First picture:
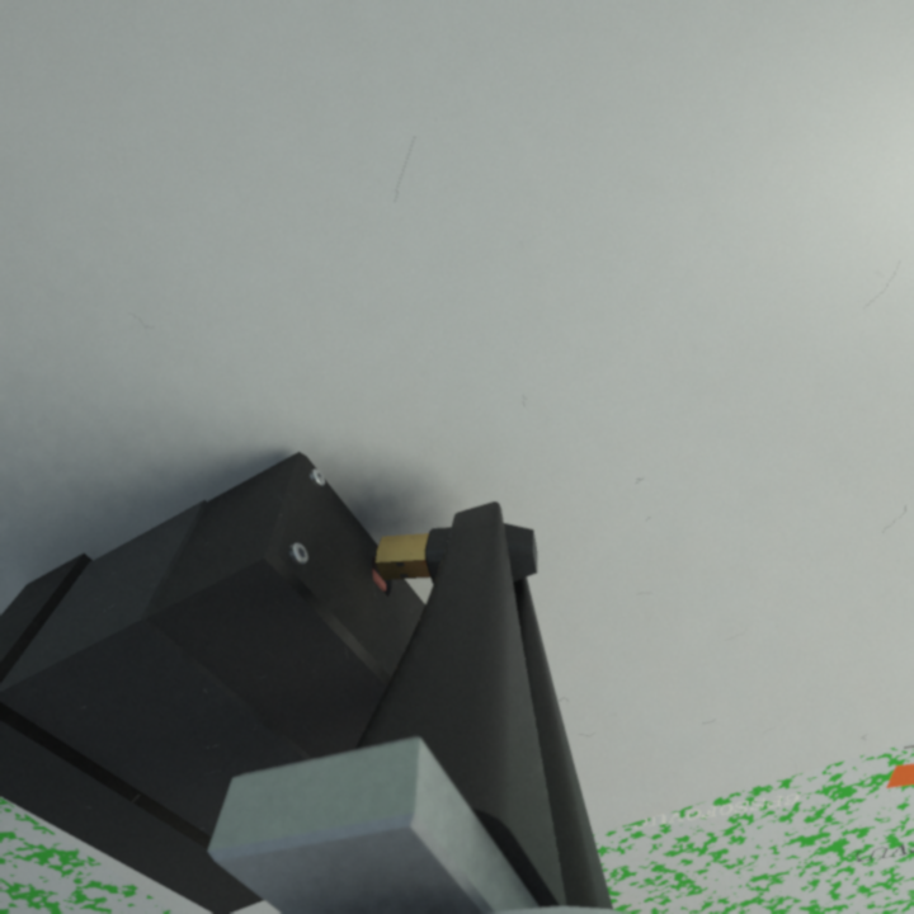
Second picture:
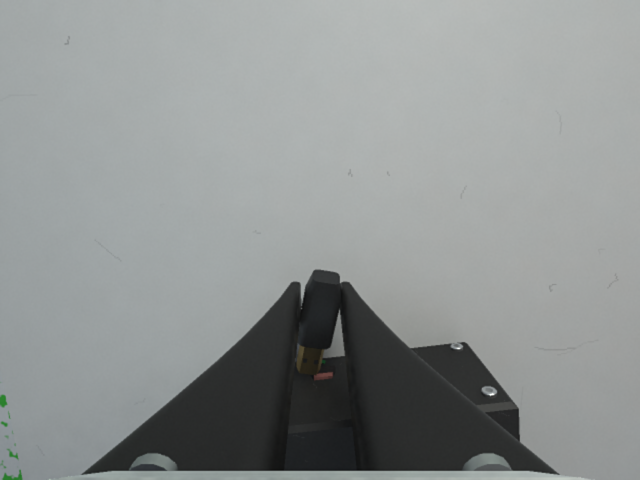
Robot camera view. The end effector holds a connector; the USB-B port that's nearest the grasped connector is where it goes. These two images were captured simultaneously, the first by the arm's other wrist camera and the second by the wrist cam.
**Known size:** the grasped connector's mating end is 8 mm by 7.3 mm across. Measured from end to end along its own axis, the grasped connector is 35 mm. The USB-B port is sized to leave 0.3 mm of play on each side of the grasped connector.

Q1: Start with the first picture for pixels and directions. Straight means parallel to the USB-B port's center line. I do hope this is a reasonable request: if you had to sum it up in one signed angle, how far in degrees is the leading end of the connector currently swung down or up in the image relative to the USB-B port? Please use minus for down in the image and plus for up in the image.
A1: +21°
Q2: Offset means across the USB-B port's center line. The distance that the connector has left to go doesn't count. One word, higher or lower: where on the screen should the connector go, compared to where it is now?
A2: lower
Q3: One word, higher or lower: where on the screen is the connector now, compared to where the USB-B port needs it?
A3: higher
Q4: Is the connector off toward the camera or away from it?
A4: toward
